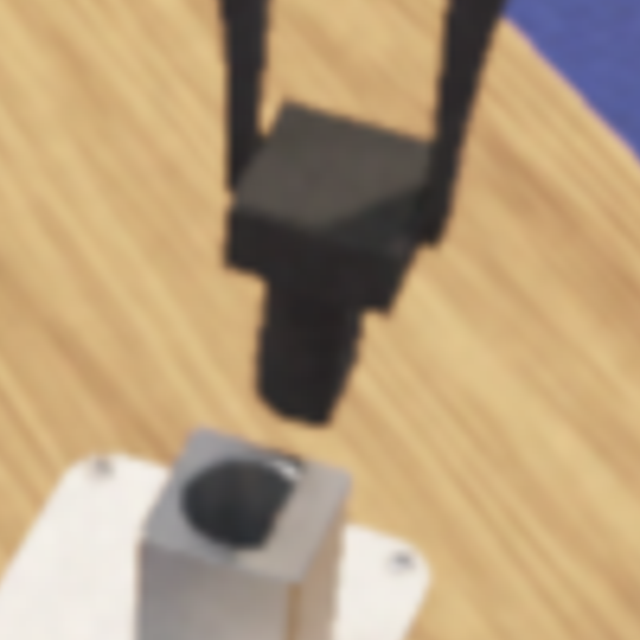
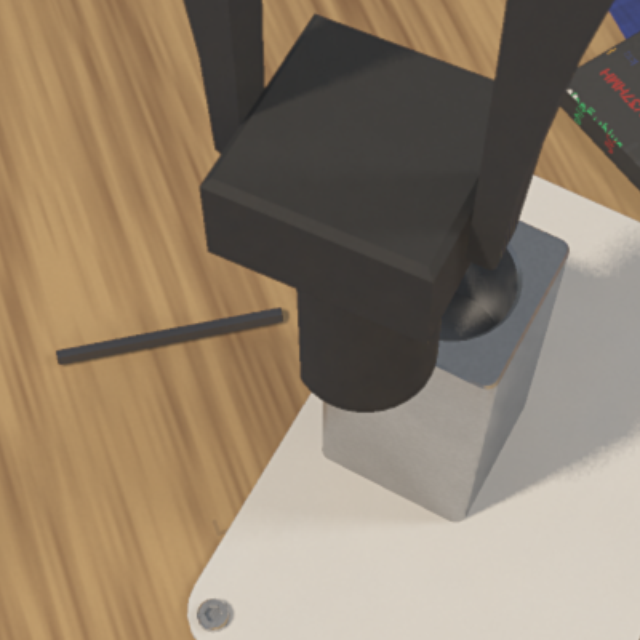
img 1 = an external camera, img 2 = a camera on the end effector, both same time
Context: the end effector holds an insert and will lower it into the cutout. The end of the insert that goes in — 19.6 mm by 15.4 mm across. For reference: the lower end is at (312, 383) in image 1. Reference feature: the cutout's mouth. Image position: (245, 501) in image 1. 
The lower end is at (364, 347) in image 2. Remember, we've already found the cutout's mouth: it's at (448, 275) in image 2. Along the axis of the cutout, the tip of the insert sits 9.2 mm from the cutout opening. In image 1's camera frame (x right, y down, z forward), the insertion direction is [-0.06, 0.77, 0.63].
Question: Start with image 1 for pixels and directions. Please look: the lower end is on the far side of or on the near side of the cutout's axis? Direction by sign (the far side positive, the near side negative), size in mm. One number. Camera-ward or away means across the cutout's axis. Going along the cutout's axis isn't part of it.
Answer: +18.6
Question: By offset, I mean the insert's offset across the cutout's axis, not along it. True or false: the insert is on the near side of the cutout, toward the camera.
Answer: False
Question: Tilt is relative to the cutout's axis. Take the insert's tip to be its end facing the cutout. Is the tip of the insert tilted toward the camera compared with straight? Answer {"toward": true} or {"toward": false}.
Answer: {"toward": false}
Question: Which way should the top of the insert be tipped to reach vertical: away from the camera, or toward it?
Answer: away
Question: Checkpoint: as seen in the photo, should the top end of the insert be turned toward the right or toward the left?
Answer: left
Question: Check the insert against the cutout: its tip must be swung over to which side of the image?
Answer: Right
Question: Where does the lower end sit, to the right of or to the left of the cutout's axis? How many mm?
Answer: right, 8.9 mm
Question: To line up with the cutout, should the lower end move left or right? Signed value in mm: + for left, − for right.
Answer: +8.9
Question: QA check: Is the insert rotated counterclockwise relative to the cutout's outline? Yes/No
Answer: Yes
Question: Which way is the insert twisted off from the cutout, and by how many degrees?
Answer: Counterclockwise, 2°
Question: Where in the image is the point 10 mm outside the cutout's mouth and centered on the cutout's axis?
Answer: (249, 456)
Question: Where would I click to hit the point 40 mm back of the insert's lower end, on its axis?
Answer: (336, 202)
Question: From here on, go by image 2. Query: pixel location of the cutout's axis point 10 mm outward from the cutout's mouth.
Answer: (454, 240)
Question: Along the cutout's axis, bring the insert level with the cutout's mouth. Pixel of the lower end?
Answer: (362, 377)
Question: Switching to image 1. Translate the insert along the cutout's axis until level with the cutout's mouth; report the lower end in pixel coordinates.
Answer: (308, 425)
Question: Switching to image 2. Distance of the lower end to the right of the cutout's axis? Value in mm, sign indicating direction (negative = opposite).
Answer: -10.3
